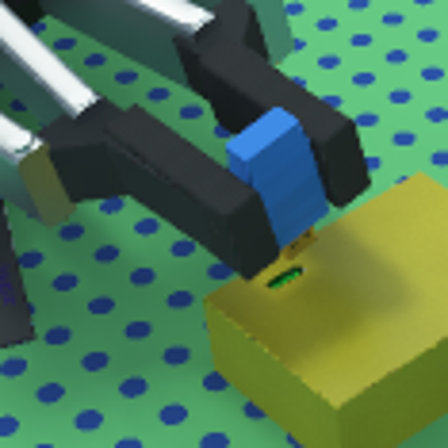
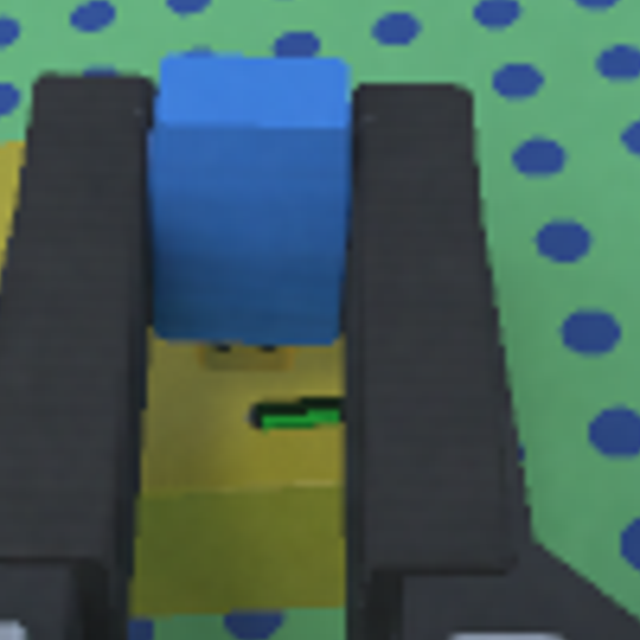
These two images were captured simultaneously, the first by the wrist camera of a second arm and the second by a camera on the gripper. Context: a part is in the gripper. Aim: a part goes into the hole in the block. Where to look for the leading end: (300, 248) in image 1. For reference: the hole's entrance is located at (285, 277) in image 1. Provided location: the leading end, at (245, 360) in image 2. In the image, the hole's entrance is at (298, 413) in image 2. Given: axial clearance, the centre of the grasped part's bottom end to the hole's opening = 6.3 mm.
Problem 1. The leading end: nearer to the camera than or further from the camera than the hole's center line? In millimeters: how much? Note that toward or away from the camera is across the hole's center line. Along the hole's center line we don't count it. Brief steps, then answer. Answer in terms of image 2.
Image 2: leading end at (245, 360), hole at (298, 413)
Image 1: leading end at (300, 248), hole at (285, 277)
Let g be the gap along the axis, d the offset away from image 2's camera, and s the offset to the right in image 2
s ≈ -3.2 mm
In image 2 it looks 5.2 mm out along the axis: 0.58 g + 0.82 d + 0.02 s = 5.2
In image 1 it looks 5.4 mm out along the axis: 0.75 g - 0.46 d - 0.48 s = 5.4
Solving: g = 6.3 mm, d = 1.9 mm
So: 1.9 mm further
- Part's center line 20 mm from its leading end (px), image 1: (276, 177)
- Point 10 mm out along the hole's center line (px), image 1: (280, 239)
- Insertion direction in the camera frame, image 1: [0.06, 0.72, 0.69]
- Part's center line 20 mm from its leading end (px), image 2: (250, 201)
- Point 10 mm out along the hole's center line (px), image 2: (282, 342)
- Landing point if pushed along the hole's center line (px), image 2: (257, 403)
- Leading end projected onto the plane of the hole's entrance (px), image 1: (303, 271)
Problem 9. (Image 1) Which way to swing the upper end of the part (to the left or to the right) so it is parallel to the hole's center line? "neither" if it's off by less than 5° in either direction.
Right
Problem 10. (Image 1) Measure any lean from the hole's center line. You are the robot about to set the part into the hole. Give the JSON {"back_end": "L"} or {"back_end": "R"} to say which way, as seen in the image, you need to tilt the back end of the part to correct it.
{"back_end": "R"}
